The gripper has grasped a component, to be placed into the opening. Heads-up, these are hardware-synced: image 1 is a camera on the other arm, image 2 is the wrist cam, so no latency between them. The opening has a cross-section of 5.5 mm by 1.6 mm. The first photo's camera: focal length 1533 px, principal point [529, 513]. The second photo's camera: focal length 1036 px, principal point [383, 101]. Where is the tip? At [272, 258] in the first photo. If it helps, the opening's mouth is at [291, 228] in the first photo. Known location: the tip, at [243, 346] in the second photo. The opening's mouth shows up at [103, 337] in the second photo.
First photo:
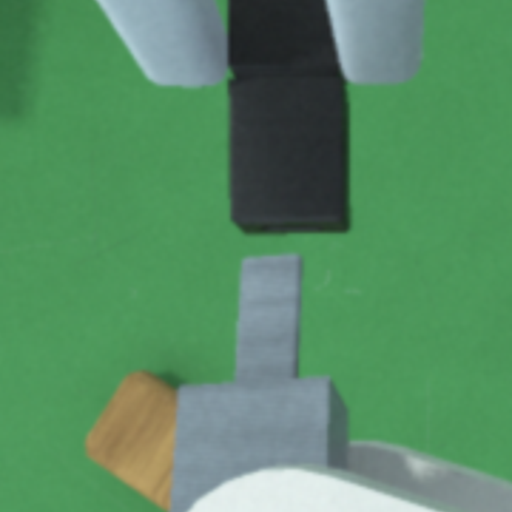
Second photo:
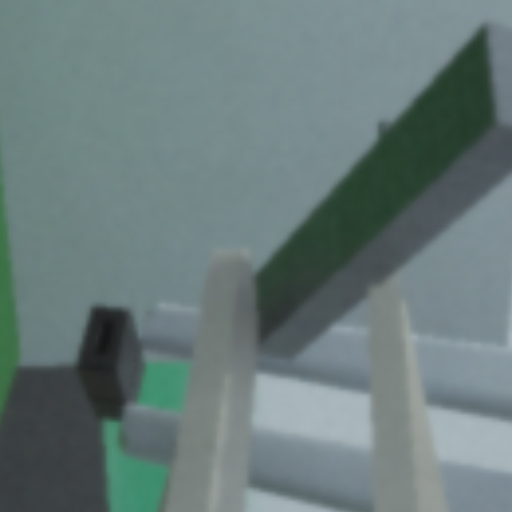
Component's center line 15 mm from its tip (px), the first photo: [263, 438]
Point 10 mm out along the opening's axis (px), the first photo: [293, 338]
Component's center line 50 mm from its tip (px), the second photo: [397, 196]
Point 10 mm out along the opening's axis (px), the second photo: [95, 309]
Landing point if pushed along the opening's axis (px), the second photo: [244, 362]
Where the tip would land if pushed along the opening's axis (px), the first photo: [271, 176]

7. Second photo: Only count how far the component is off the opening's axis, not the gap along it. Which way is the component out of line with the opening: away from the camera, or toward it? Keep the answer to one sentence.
It is out of line toward the camera.

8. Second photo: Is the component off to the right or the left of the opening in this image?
The right

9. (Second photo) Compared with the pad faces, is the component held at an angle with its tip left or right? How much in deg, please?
Left, 28°

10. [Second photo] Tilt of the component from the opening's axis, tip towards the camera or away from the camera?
Away

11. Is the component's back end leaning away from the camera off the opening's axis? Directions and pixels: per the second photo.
No

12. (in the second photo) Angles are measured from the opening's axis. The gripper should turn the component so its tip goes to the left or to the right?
So the tip goes to the right.

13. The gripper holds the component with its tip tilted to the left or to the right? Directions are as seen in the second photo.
The tip is tilted to the left.
